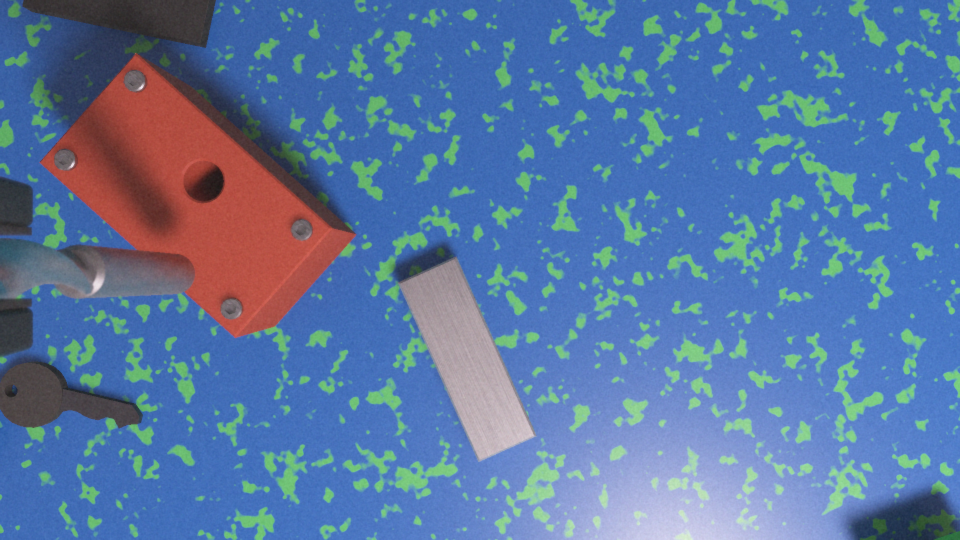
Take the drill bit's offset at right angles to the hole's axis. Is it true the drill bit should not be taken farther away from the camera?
No
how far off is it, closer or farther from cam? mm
closer, 4 mm
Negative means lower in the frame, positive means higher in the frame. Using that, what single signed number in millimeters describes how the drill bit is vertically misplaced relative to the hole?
-24 mm
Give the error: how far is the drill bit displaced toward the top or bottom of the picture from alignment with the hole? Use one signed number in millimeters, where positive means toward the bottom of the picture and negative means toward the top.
+24 mm
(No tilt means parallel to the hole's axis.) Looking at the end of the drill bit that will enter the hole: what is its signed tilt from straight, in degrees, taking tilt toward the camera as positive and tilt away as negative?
-2°
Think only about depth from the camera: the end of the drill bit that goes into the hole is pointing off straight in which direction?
Away from the camera
